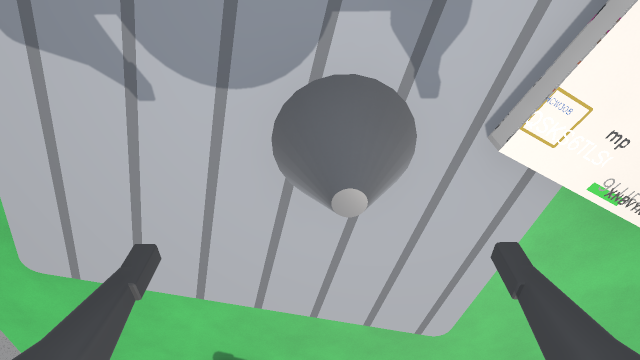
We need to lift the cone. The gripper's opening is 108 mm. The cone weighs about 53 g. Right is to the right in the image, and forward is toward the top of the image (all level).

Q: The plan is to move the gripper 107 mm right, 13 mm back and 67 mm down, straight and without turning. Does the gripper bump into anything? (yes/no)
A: yes

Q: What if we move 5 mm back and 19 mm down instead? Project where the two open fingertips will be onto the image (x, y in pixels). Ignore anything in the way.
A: (181, 223) and (469, 222)

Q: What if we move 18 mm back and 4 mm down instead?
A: (176, 278) and (474, 277)
